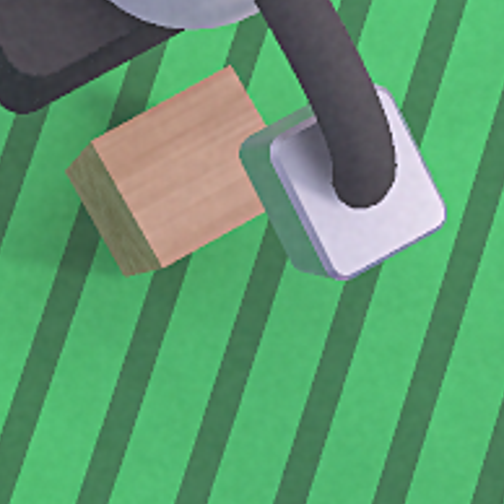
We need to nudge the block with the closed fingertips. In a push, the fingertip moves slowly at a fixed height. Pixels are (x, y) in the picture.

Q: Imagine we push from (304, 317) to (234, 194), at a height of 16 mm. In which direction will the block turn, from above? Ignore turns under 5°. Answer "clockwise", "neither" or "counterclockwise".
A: counterclockwise
